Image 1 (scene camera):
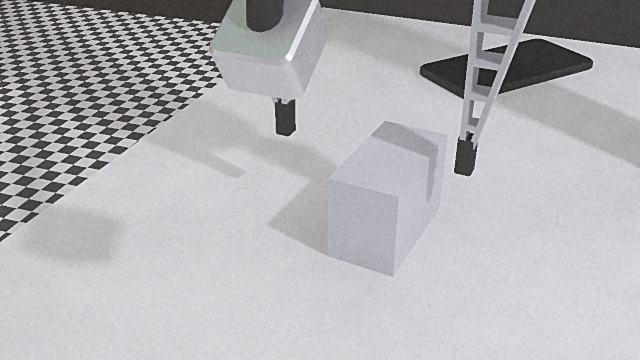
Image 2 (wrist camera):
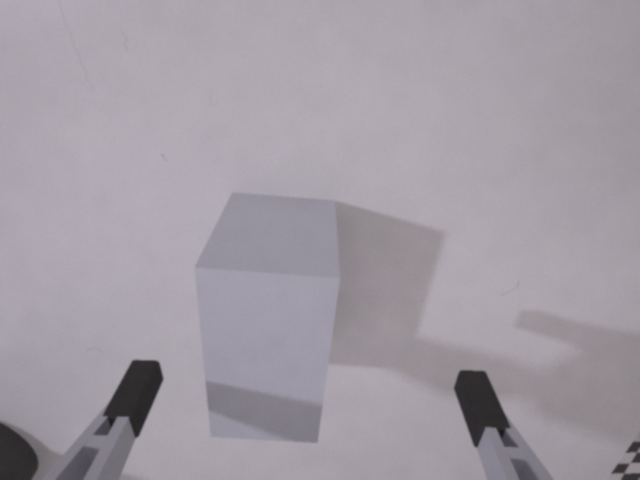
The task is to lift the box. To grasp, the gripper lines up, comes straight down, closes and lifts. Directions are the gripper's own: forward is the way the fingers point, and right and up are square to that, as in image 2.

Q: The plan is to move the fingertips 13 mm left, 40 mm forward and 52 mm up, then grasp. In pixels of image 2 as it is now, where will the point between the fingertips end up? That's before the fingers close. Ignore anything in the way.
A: [282, 190]

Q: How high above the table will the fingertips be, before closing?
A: 10 mm

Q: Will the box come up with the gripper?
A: No.

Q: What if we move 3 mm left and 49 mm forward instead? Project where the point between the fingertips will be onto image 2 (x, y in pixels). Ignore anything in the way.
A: [306, 289]

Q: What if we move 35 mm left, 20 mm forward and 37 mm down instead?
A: [229, 393]

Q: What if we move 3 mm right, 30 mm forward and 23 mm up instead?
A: [321, 271]

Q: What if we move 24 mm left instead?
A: [242, 372]

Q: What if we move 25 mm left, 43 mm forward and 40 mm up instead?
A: [251, 215]

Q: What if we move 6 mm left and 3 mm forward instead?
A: [294, 368]
